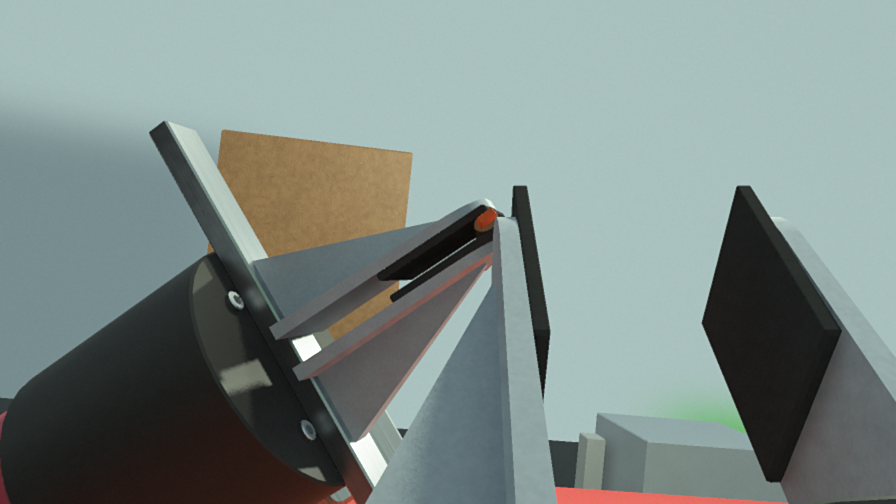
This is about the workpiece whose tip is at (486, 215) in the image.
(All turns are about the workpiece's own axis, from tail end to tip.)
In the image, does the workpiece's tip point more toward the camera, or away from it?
toward
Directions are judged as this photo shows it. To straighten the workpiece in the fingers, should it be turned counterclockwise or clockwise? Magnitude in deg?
6° clockwise
